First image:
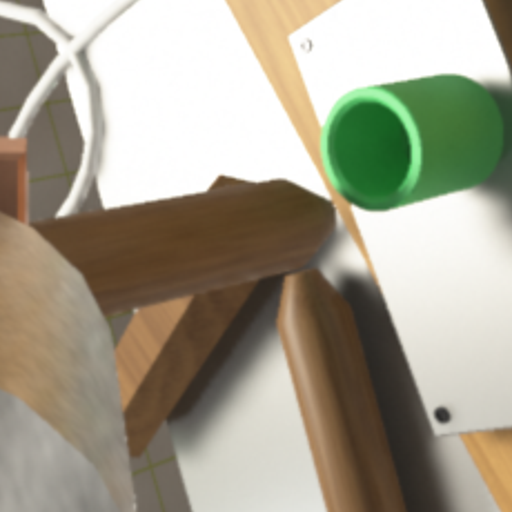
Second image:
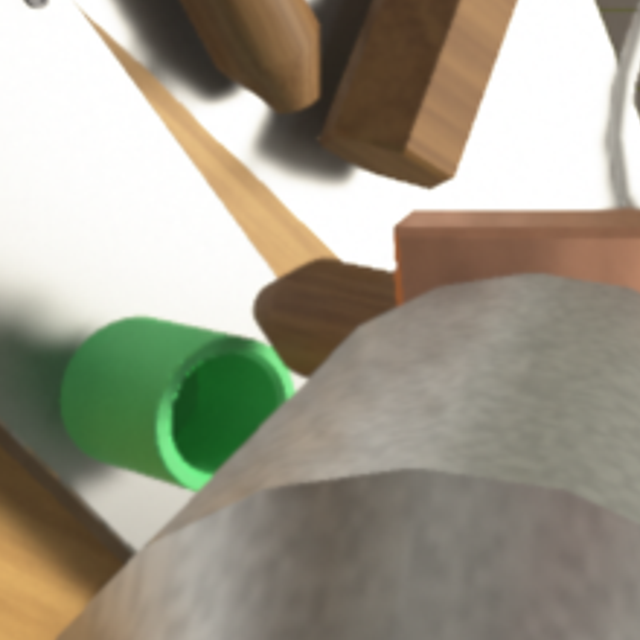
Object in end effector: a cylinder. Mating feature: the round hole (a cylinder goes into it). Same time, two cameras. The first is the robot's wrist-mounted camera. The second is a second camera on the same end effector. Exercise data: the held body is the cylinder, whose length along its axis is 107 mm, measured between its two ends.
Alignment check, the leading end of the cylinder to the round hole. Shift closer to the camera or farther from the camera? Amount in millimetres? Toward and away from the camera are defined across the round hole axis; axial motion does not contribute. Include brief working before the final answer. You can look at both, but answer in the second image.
The second image: leading end at [274, 307], round hole at [229, 415]
The first image: leading end at [322, 215], round hole at [368, 150]
Let g be the gap along the axis, d the offset away from the second image's camera, and s the offset downward in the second image
s ≈ -20.2 mm
In the second image it looks 1.4 mm out along the axis: 0.61 g + 0.79 d + 0.05 s = 1.4
In the first image it looks 12.5 mm across the axis (down is positive): -0.73 d - 0.69 s = 12.5
Solving: g = 1.4 mm, d = 2.0 mm
So: 2.0 mm closer

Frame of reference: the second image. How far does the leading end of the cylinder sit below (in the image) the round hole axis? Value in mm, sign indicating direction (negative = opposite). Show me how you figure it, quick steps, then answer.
Leading end at [274, 307], round hole at [229, 415]
Gap along the axis ≈ 1.7 mm
Pushed straight in, it lands at [268, 305]
Its miss has a component of 115.5 px up in the image
Scale that way ≈ 5.72 px/mm
Offset = 115.5 / 5.72 = 20.2 mm
So: -20.2

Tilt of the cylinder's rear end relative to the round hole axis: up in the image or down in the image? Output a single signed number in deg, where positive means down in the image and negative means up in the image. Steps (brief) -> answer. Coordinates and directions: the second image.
Leading end at [274, 307]
10 mm back along its center line: [312, 316]
If it were straight, that would be at [311, 314]
The difference has a component of 1.9 px down in the image
At about 5.79 px/mm, that's 1.9 / 5.79 = 0.3 mm
Its rear end leans asin(0.3 / 10) = 2° that way, so its leading end points up in the image
So: +2
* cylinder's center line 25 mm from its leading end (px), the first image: [242, 232]
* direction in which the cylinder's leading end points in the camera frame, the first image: [0.83, -0.15, 0.53]
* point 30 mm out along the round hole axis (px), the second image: [346, 446]
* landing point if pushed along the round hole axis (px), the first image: [327, 214]
